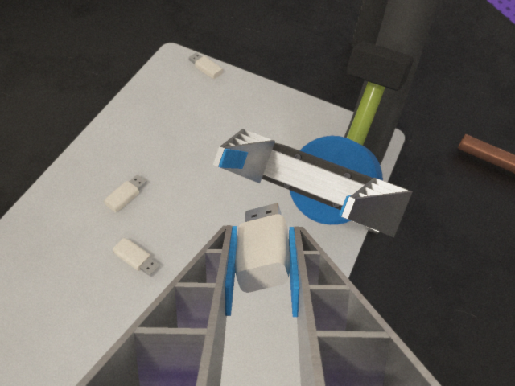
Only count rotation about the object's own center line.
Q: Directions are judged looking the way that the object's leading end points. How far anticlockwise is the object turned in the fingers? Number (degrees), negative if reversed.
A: +17
